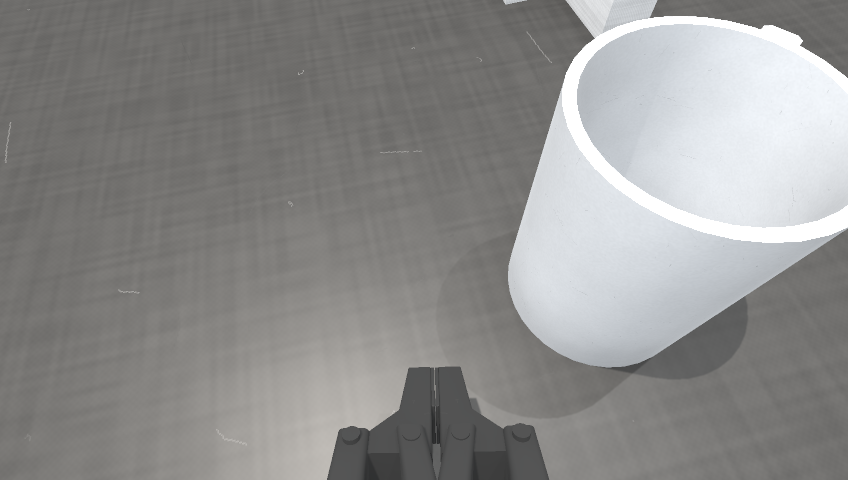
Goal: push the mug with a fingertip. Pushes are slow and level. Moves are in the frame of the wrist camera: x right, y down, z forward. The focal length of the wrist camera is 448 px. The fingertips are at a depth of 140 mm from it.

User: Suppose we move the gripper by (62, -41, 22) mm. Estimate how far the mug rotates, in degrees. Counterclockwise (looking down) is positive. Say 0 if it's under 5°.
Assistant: 0
